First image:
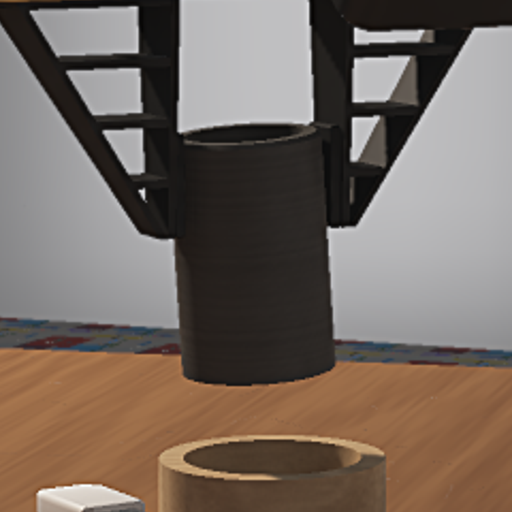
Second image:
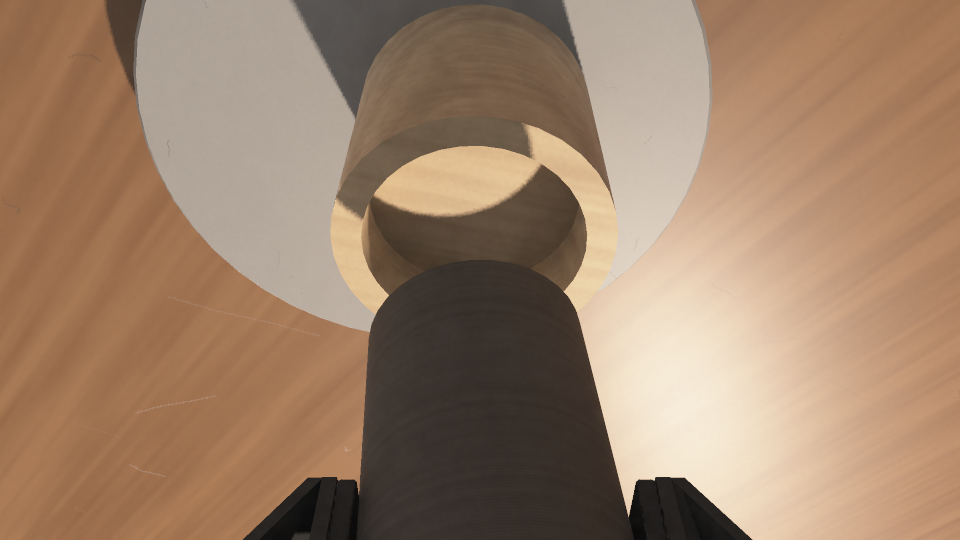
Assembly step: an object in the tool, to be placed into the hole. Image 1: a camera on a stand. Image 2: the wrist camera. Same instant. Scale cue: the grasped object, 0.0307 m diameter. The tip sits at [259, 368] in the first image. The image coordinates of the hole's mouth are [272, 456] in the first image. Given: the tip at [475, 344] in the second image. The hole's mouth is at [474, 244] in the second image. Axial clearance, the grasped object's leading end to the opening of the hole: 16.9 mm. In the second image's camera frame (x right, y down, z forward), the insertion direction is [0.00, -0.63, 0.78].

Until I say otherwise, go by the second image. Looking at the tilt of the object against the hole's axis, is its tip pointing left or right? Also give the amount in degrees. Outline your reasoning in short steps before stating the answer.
Tip at [475, 344]
30 mm back along its center line: [492, 523]
If it were straight, that would be at [474, 527]
The difference has a component of 17.6 px right
At about 8.69 px/mm, that's 17.6 / 8.69 = 2.0 mm
Its rear end leans asin(2.0 / 30) = 4° that way, so its tip points left
So: Left, 4 degrees
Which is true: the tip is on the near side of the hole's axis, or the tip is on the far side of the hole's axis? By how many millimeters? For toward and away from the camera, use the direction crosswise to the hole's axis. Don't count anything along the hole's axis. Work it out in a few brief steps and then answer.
The second image: tip at [475, 344], hole at [474, 244]
The first image: tip at [259, 368], hole at [272, 456]
Let g be the gap along the axis, d the offset away from the second image's camera, and s the offset to the right in the second image
s ≈ 0.3 mm
In the second image it looks 14.4 mm out along the axis: 0.61 g + 0.8 d = 14.4
In the first image it looks 17.5 mm out along the axis: 0.98 g + 0.18 d - 0.08 s = 17.5
Solving: g = 16.9 mm, d = 5.1 mm
So: Far side, 5.1 mm
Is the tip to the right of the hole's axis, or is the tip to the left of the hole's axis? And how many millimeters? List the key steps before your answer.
Tip at [475, 344], hole at [474, 244]
Gap along the axis ≈ 16.9 mm
Pushed straight in, it lands at [476, 270]
Its miss has a component of 2.0 px right
Scale that way ≈ 6.29 px/mm
Offset = 2.0 / 6.29 = 0.3 mm
So: Right, 0.3 mm
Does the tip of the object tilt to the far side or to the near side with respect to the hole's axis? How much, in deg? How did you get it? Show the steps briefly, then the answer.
Tip at [475, 344]
30 mm back along its center line: [492, 523]
If it were straight, that would be at [474, 527]
The difference has a component of 3.0 px to the near side
At about 4.98 px/mm, that's 3.0 / 4.98 = 0.6 mm
Its rear end leans asin(0.6 / 30) = 1° that way, so its tip points to the far side
So: Far side, 1 degree
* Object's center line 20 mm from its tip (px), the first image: [252, 269]
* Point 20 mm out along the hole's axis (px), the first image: [271, 356]
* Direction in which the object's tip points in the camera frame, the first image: [0.07, 0.99, 0.09]
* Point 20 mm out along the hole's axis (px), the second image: [473, 332]
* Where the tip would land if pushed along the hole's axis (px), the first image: [259, 452]
